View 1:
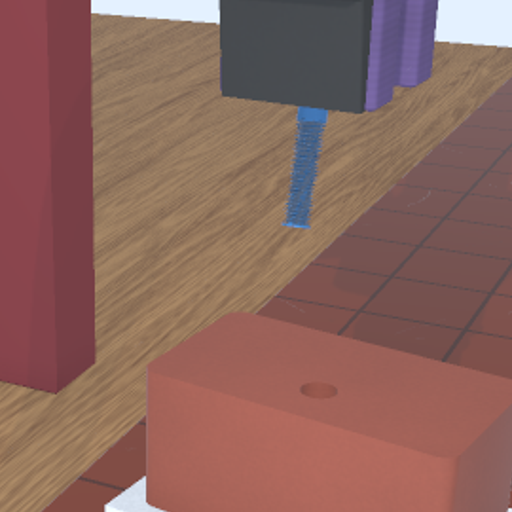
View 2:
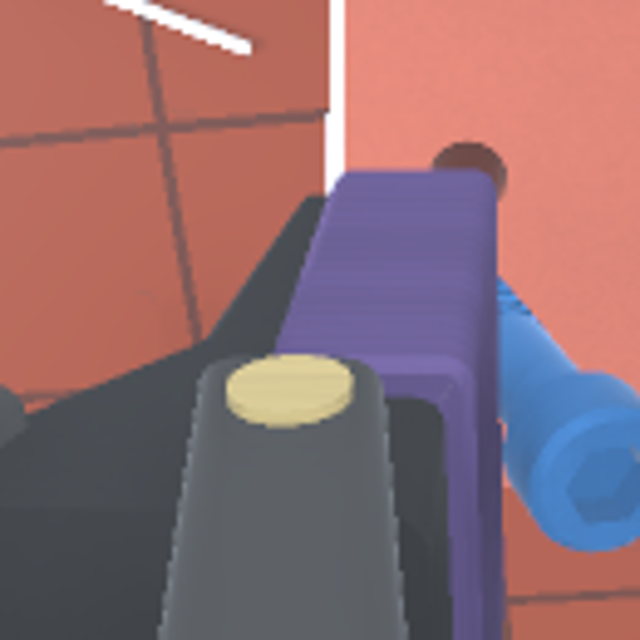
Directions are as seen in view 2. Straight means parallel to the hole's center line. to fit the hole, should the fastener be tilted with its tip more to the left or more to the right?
right
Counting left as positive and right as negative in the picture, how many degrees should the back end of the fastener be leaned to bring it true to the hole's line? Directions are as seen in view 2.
18°
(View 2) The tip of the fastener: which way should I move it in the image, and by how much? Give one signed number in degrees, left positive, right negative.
-18°
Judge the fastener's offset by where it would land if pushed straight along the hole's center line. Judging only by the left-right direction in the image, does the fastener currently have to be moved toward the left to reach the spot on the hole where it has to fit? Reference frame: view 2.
No
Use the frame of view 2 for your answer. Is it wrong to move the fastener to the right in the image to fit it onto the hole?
No
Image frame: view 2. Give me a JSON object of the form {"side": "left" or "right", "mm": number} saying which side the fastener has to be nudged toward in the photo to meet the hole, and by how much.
{"side": "right", "mm": 2}
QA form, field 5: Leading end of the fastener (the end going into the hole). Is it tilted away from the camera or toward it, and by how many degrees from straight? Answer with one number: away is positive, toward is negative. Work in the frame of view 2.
6°
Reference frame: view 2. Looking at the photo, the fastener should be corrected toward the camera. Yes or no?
No
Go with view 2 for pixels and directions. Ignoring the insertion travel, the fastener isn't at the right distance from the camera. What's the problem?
It's too close to the camera.
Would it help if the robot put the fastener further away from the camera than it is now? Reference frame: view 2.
Yes
